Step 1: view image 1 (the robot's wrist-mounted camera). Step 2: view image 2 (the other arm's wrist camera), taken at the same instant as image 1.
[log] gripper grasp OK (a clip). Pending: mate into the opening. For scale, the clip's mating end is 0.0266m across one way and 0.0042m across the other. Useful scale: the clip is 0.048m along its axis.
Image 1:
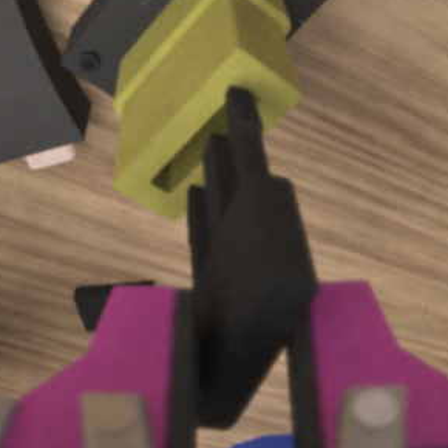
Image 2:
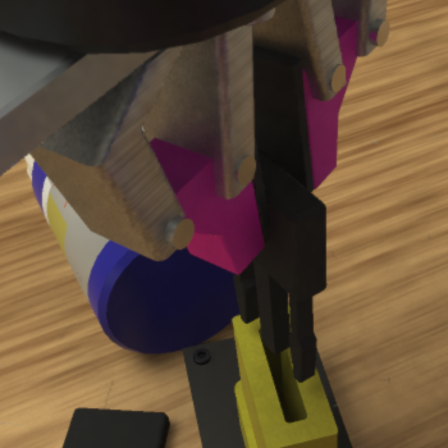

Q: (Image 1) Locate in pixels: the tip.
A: x=217, y=145
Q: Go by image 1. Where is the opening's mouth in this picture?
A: x=203, y=142
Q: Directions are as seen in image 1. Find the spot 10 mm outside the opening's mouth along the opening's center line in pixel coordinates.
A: x=205, y=176
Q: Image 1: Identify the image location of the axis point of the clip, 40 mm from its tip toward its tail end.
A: x=240, y=318
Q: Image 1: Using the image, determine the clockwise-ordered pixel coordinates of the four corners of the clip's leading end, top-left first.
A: x=228, y=84, x=252, y=90, x=207, y=199, x=186, y=194
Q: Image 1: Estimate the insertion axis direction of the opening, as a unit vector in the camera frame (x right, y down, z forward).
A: [-0.06, -0.58, 0.81]
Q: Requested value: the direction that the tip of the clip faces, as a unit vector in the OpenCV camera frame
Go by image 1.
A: [-0.09, -0.56, 0.82]
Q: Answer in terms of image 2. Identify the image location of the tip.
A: x=276, y=345
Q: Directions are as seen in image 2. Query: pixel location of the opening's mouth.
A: x=281, y=371
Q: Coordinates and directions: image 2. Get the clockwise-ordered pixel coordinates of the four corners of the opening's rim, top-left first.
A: x=257, y=328, x=278, y=324, x=308, y=418, x=285, y=424
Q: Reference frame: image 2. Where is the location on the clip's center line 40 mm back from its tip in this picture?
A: x=264, y=204
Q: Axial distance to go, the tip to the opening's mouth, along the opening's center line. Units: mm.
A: 5.0 mm
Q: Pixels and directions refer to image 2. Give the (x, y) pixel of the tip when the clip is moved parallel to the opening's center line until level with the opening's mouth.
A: x=277, y=358
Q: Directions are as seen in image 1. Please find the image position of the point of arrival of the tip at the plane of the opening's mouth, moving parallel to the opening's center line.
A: x=216, y=129
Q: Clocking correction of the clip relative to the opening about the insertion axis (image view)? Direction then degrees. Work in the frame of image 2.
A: CW 21 deg
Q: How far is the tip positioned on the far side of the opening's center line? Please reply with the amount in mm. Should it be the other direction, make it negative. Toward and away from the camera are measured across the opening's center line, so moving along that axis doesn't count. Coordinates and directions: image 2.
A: +3.7
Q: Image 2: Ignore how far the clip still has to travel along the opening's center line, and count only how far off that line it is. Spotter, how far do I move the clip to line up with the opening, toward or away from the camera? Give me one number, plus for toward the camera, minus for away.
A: +3.7 mm
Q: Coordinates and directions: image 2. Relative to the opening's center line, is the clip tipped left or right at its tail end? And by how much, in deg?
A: 0°
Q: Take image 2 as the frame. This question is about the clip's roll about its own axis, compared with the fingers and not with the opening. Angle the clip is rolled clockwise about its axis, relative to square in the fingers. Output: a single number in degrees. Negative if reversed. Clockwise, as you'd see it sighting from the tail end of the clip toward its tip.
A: +21
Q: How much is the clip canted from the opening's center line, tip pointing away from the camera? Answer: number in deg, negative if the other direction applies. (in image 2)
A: -2
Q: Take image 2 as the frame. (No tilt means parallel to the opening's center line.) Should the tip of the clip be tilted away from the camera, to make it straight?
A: Yes
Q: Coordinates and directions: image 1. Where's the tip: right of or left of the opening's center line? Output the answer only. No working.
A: right
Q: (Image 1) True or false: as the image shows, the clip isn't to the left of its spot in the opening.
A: True
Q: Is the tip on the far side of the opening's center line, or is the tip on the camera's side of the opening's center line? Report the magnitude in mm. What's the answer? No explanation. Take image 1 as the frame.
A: camera's side, 2.8 mm
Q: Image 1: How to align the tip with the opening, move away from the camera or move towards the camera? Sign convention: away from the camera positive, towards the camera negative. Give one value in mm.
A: +2.8
